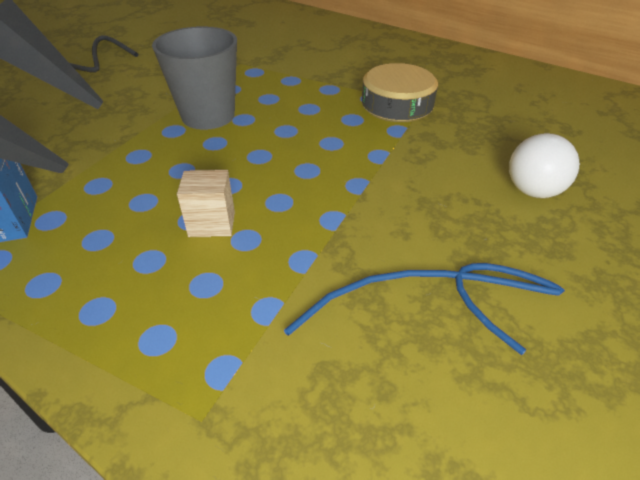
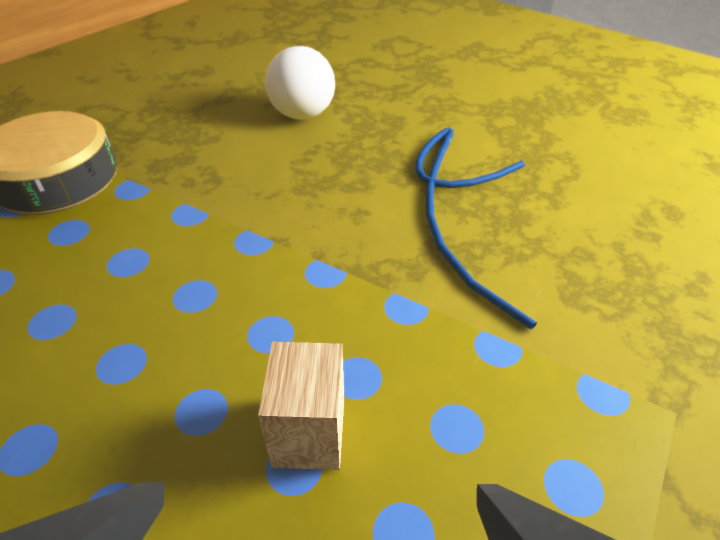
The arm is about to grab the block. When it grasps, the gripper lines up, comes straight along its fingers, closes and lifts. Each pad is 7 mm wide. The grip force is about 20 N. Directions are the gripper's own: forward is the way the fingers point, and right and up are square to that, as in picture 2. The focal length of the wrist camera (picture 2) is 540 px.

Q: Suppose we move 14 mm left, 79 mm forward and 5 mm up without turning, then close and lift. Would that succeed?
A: No.
